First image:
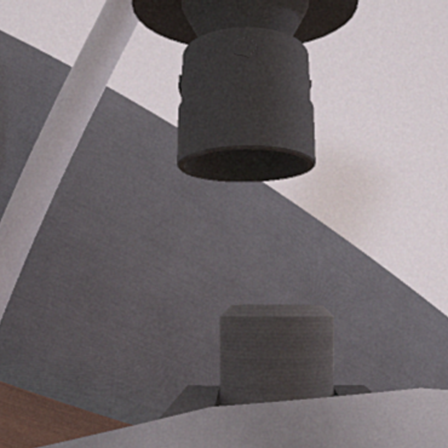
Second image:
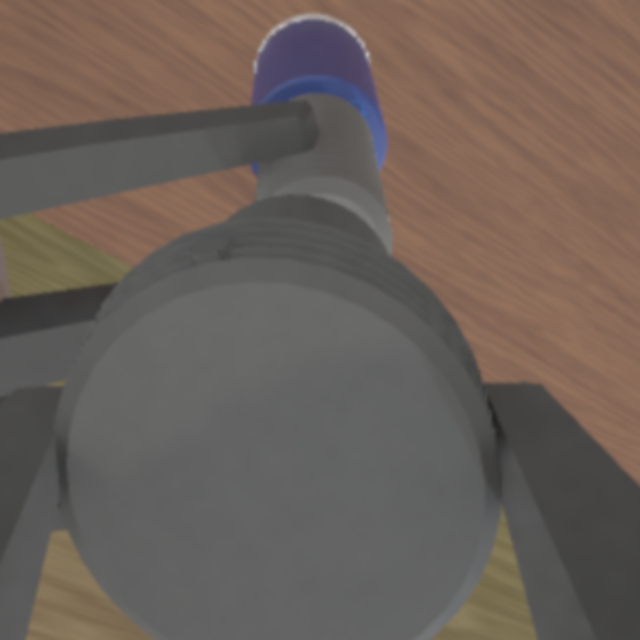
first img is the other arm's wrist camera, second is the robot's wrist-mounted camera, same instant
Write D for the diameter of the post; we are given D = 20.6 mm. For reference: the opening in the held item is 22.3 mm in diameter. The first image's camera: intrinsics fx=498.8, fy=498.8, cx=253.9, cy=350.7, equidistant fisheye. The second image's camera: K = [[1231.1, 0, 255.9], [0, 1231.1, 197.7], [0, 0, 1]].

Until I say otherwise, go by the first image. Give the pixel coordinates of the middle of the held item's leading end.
(246, 167)

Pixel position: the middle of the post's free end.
(276, 305)

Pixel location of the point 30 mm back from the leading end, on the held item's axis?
(245, 25)

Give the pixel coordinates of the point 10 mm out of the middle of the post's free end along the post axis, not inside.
(276, 250)

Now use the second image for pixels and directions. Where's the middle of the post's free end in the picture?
(322, 247)

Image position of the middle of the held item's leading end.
(295, 287)

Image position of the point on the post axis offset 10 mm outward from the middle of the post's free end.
(323, 274)

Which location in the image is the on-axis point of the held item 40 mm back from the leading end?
(278, 456)

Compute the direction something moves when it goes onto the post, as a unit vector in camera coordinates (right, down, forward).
[0.03, -0.33, 0.94]

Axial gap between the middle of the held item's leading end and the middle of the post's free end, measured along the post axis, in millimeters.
25 mm

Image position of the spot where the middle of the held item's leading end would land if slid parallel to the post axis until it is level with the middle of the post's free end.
(295, 218)

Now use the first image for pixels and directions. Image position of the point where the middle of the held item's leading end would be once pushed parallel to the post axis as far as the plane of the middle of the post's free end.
(246, 305)

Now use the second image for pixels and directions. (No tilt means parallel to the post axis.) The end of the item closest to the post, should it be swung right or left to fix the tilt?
It should be swung left.

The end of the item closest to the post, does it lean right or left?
It leans right.

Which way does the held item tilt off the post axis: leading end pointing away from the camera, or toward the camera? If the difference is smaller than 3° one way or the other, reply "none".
none

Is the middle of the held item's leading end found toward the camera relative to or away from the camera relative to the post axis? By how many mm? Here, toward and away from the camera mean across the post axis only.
toward, 5 mm

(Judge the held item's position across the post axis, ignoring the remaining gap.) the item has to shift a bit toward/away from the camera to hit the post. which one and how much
away, 5 mm

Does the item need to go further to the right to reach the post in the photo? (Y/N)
Y

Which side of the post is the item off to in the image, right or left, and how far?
Left, 4 mm

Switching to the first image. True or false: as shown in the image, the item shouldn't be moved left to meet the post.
True

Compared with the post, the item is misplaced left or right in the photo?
Left
